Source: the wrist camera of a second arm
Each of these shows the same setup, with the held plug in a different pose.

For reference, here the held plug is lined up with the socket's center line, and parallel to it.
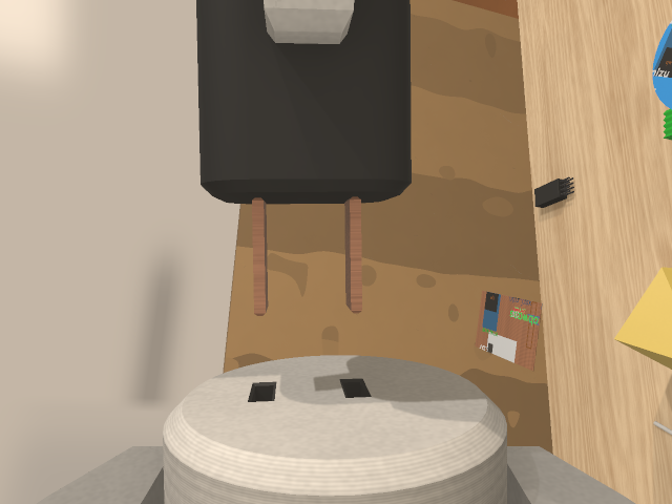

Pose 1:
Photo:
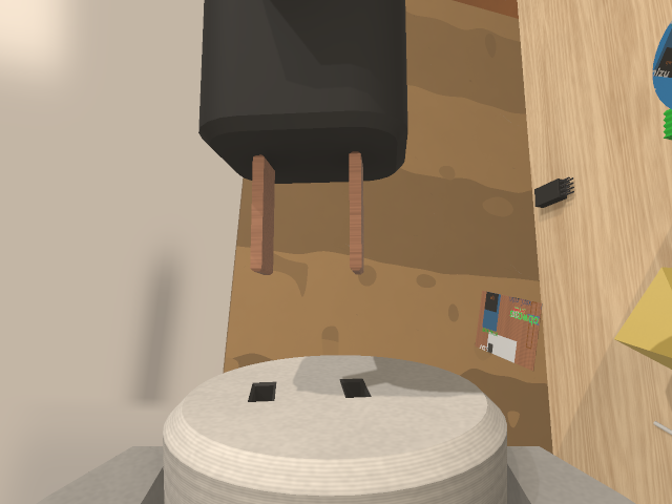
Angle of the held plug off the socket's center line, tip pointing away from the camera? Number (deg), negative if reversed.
-10

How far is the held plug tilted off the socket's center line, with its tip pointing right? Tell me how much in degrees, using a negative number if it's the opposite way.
-1

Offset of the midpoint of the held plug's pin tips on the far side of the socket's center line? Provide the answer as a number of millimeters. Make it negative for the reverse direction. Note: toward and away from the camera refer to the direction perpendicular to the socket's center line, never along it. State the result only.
-2.6

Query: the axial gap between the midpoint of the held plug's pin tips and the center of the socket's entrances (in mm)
16.4 mm

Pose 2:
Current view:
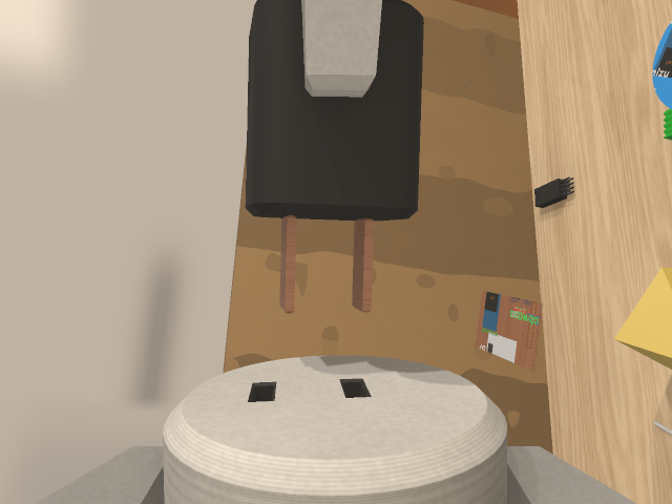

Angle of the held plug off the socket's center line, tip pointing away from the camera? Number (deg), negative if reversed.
0

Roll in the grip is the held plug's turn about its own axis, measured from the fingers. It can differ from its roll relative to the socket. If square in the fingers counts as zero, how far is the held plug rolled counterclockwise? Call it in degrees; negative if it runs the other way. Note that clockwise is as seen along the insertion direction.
9

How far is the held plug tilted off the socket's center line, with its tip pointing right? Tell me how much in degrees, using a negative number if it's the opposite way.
-2

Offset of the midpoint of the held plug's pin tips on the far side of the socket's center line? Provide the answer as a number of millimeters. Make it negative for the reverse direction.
13.8

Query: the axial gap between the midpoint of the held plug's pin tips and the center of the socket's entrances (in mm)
8.8 mm

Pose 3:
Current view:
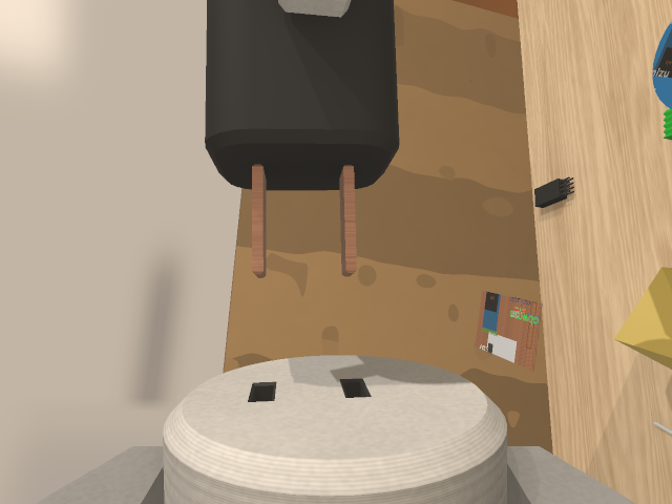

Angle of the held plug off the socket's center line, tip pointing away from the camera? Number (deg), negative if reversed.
-10

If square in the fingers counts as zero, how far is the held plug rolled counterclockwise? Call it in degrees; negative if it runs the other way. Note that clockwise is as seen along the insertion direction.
-6

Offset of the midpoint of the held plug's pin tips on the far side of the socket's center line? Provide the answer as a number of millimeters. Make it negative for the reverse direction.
2.3

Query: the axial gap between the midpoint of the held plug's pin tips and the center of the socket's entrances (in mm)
15.6 mm

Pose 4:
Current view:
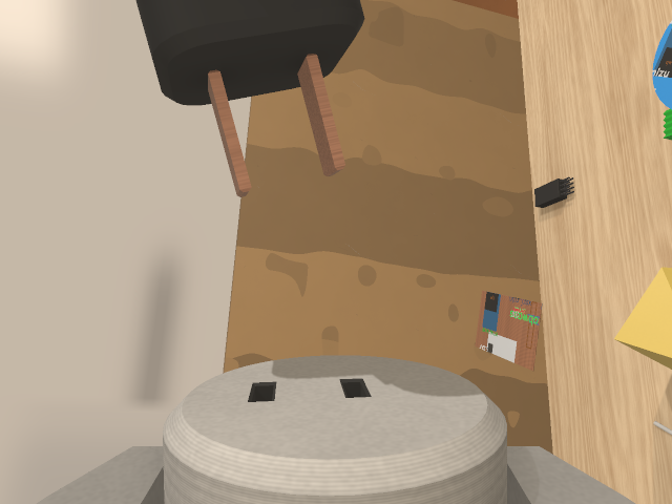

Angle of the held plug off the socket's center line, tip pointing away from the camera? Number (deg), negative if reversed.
0

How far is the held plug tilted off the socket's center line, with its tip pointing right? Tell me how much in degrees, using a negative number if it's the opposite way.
14

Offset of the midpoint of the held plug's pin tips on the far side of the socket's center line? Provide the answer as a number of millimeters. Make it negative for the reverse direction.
-0.8

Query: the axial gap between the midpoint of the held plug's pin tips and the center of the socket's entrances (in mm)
28.4 mm

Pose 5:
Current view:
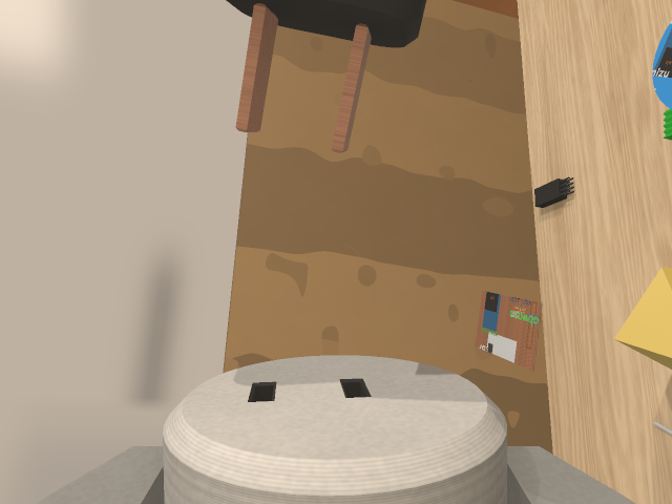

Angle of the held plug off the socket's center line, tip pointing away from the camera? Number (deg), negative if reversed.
14

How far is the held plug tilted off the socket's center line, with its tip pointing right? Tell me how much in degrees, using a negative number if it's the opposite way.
-11

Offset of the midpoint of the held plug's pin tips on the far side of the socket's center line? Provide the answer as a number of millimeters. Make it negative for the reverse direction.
-0.8

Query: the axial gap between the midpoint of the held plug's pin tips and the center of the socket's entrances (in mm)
33.9 mm

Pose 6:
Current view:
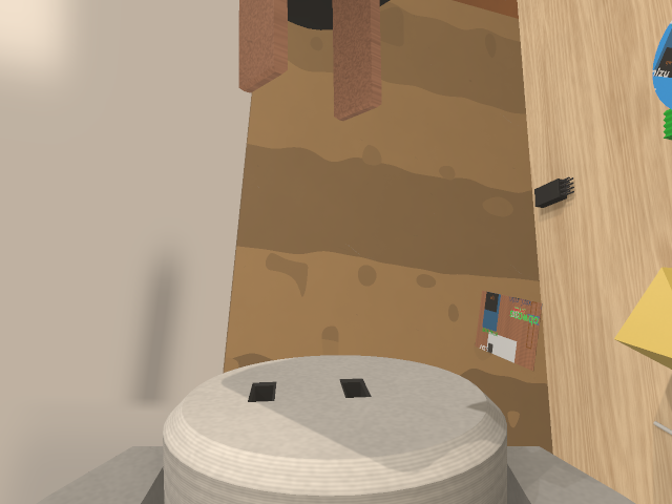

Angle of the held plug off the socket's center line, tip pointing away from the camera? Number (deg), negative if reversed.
-7

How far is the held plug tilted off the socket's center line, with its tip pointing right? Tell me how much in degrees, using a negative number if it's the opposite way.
0

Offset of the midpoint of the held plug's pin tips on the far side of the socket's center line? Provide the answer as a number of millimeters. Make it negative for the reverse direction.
-15.0

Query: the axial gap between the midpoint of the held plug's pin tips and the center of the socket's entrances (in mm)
35.7 mm

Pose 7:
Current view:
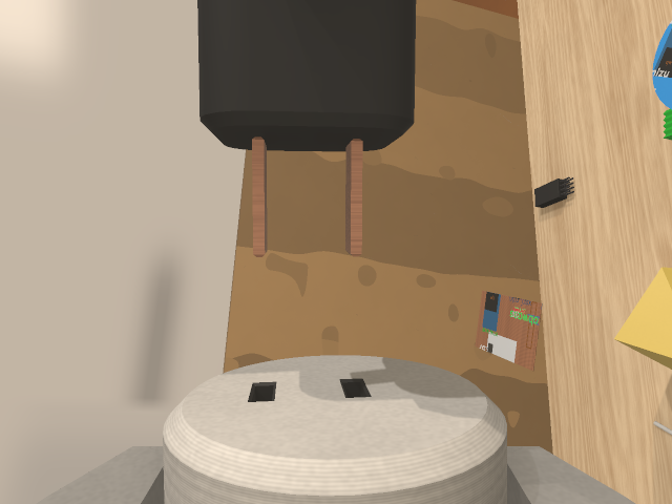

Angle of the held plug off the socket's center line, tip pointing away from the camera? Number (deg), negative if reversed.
2

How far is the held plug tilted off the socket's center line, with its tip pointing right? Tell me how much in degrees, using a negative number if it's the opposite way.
-1

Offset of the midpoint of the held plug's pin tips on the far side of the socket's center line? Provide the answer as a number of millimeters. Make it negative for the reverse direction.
0.0

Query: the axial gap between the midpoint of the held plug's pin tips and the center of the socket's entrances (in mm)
18.7 mm
